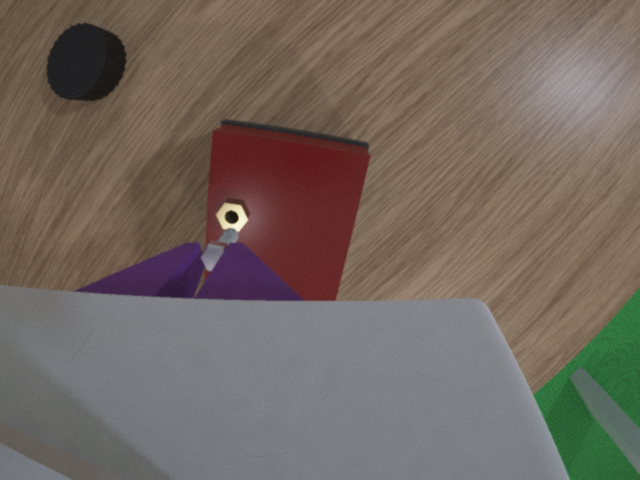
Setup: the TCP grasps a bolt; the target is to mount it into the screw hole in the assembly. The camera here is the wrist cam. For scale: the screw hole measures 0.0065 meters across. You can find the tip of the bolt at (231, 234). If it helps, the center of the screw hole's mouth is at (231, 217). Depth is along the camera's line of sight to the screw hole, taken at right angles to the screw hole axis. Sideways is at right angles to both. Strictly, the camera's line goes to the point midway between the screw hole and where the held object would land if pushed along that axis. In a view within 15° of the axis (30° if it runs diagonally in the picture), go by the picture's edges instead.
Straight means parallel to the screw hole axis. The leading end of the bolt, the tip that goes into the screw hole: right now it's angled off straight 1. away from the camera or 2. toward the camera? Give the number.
1

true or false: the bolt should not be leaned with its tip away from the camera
true
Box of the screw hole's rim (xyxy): [224, 210, 239, 224]
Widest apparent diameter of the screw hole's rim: 15 px
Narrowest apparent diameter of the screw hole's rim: 14 px
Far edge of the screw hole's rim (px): (228, 223)
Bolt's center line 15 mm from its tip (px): (221, 249)
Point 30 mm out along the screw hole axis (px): (212, 250)
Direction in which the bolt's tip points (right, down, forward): [-0.02, -0.35, 0.94]
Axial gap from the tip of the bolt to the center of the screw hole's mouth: 16.2 mm
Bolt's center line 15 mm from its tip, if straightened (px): (221, 253)
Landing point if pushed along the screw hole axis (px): (240, 217)
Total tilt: 6°
